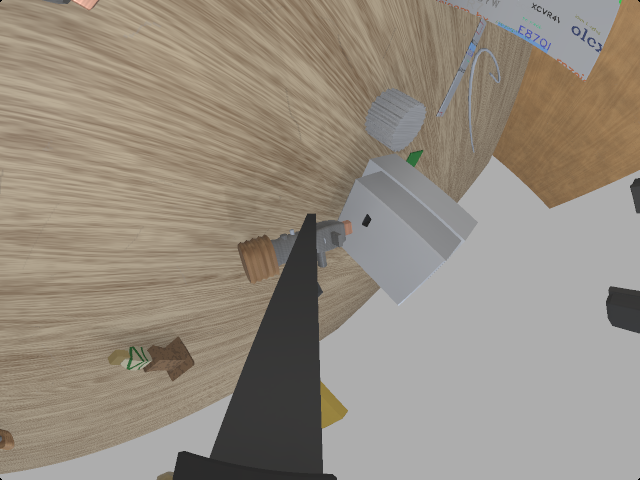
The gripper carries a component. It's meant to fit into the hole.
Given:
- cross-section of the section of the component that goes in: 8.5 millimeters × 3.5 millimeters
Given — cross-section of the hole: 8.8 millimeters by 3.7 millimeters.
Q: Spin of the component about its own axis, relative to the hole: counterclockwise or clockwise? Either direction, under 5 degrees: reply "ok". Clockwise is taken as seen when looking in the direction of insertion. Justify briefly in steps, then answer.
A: Across its tip, its midline runs from x=349, y=220 to x=351, y=233
Matched to the hole, that would run from x=352, y=222 to x=348, y=231
So it's rolled about 36° counterclockwise
=> Counterclockwise
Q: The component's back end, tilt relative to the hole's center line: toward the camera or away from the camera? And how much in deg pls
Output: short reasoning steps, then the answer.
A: If it were straight, the component would be seen about 47° from end-on
It's seen about 58° from end-on
Its back end leans 58 - 47 = 11° away from the camera, so its tip points toward the camera
=> Away, 11 degrees
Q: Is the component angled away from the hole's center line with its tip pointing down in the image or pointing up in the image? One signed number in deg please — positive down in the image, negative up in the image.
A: +7
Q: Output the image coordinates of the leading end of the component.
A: x=350, y=227
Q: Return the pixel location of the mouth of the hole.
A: x=366, y=221
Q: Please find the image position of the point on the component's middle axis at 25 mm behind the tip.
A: x=312, y=240
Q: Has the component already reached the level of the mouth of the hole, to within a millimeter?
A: No
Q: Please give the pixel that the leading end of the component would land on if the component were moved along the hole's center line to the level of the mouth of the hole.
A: x=366, y=218
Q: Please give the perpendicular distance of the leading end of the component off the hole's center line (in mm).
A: 1.9 mm
